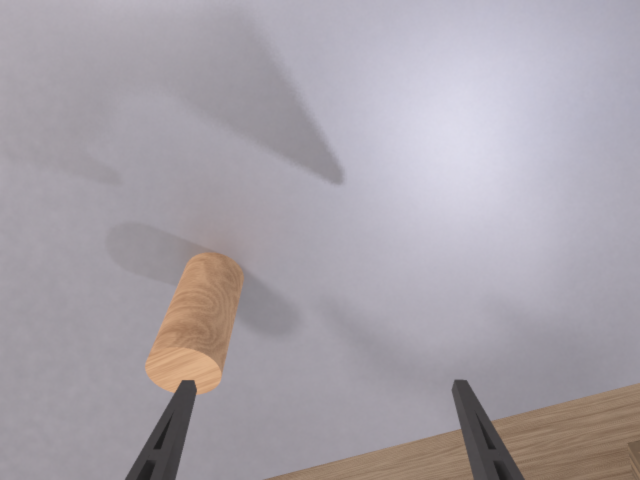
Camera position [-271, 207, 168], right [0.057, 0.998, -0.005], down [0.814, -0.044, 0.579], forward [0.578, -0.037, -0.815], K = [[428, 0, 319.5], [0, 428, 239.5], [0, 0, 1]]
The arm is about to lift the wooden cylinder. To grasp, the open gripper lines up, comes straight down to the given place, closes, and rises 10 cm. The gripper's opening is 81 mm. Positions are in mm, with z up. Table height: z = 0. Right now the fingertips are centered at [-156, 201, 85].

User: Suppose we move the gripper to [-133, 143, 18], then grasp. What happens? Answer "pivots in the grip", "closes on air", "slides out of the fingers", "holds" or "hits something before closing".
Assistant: holds
